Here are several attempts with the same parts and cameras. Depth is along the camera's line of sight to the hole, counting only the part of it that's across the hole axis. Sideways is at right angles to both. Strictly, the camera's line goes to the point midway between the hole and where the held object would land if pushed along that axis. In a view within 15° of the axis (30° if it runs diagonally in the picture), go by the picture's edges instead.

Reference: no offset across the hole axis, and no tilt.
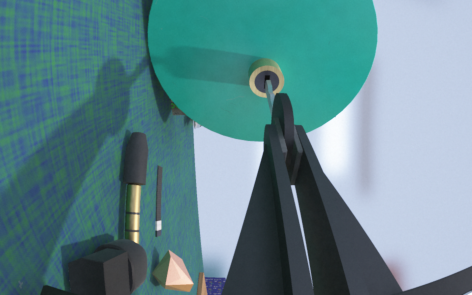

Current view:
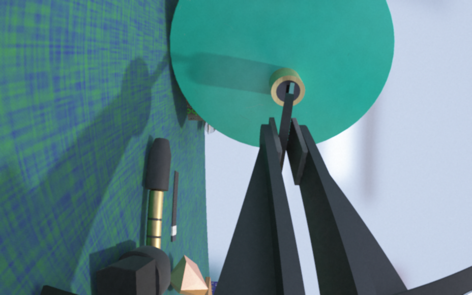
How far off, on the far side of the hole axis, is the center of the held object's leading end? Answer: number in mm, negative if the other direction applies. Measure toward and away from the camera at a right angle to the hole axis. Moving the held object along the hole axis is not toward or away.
-3.0

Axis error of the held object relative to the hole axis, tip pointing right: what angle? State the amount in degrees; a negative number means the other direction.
12

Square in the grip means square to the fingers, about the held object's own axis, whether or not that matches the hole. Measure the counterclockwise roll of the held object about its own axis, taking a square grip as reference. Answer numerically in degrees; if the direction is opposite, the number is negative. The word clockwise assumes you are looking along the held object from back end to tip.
0

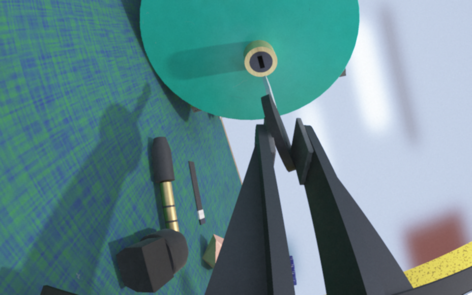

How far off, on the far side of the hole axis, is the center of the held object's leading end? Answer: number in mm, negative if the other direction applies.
3.0

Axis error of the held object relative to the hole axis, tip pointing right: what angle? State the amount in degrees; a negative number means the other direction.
0

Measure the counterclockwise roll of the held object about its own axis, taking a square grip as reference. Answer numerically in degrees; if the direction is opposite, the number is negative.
26

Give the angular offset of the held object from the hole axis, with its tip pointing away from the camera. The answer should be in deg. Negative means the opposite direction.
0

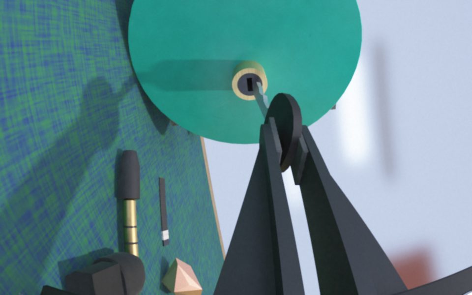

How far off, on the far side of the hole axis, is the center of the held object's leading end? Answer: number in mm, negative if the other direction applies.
0.7

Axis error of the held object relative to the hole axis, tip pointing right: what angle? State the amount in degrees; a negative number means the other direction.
-7

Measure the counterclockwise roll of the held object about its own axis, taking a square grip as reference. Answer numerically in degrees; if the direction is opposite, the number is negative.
-12

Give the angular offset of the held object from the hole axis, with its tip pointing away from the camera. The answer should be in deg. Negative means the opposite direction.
0

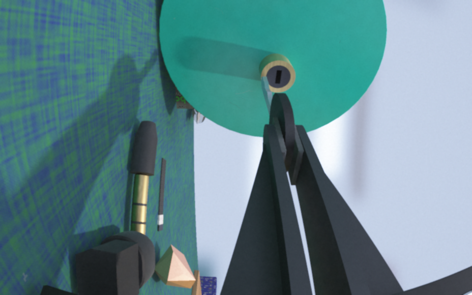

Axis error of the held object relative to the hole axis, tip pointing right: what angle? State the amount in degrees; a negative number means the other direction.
-1

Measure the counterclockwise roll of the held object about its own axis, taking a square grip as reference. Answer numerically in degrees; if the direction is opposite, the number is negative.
0

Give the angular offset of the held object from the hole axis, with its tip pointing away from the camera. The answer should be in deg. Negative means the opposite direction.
-4

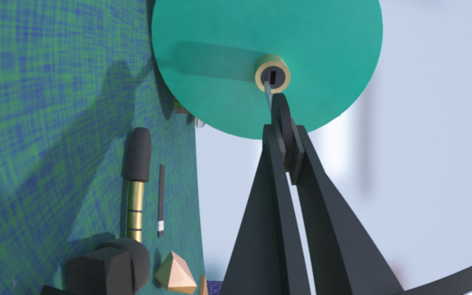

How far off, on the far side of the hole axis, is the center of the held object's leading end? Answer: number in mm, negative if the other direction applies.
2.2

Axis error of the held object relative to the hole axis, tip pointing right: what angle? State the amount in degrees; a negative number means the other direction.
-1

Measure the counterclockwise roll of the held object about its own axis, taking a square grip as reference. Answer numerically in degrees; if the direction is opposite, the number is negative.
4

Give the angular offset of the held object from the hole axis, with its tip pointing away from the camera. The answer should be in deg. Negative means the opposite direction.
0
